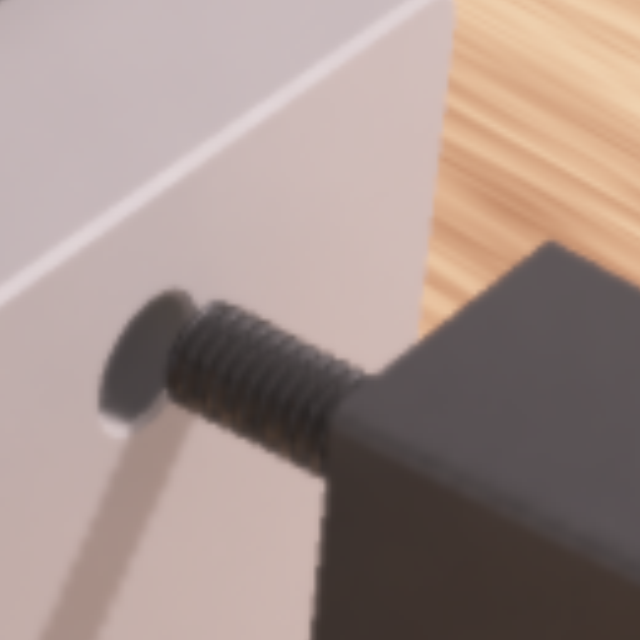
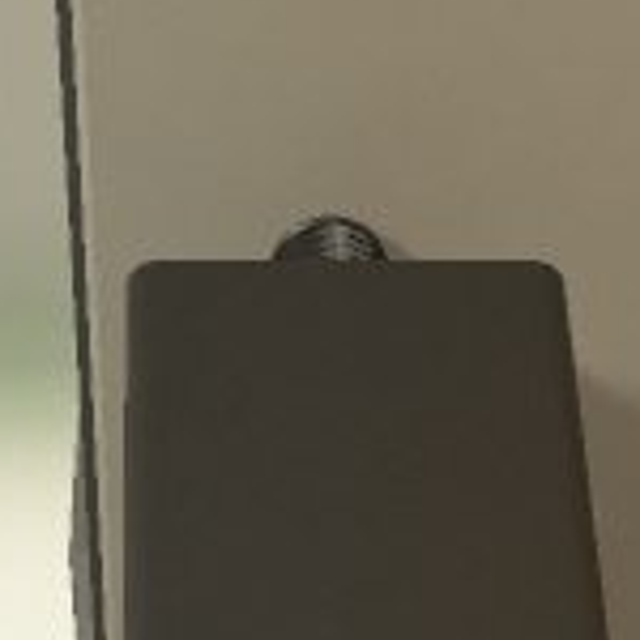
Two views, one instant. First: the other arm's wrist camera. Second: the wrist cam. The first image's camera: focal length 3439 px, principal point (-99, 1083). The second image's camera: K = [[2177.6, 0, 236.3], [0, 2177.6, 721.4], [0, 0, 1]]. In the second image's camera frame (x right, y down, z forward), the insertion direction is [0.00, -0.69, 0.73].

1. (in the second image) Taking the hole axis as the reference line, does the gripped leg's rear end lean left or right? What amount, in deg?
0.0 degrees
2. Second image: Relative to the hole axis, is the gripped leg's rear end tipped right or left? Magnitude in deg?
0.0 degrees
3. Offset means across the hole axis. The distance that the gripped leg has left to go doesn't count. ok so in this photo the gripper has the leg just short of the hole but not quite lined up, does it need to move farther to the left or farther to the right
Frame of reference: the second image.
farther to the left
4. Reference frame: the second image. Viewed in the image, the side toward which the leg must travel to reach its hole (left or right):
Left
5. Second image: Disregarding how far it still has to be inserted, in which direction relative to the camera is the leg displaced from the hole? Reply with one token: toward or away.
toward
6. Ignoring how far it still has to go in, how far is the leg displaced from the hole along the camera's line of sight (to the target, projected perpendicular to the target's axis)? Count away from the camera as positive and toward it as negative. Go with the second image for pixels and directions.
-5.2 mm
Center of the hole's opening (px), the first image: (148, 364)
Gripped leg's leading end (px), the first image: (197, 351)
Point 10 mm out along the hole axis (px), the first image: (265, 424)
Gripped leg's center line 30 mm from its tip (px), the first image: (558, 535)
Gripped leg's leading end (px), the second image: (328, 265)
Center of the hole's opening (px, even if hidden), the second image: (297, 333)
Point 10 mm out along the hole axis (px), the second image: (300, 419)
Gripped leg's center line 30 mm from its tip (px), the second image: (345, 551)
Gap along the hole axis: 0.2 mm
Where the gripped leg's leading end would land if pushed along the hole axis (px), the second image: (328, 264)
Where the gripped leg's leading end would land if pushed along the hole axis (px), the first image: (196, 350)
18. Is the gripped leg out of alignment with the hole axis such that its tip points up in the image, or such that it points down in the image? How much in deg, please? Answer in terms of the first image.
0.0 degrees
